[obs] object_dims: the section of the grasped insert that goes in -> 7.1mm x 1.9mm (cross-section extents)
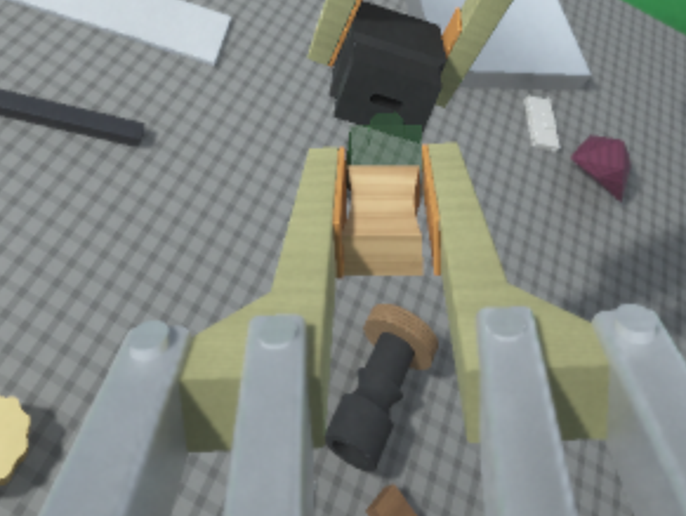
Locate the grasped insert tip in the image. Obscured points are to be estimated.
(387, 115)
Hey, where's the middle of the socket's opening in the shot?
(387, 102)
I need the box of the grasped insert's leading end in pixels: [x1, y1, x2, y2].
[375, 112, 399, 118]
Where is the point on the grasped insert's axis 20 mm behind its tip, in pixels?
(384, 177)
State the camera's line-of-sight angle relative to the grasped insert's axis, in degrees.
34
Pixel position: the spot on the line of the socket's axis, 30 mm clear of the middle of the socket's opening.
(387, 185)
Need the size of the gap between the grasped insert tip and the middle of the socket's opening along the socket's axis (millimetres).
6
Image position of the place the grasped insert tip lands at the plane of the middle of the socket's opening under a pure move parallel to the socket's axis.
(387, 102)
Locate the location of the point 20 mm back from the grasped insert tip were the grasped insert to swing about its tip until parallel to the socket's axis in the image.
(387, 171)
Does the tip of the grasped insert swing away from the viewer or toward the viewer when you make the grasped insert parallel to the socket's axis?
Away
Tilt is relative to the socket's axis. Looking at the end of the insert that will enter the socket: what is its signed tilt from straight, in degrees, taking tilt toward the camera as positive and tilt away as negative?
4°
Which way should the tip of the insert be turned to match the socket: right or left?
Left
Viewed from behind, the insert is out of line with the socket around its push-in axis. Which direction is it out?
Counterclockwise
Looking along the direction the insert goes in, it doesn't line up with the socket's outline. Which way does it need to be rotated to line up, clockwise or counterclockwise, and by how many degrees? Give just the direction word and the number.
clockwise 21
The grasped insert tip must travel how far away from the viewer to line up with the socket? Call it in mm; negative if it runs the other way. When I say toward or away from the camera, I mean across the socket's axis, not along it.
0
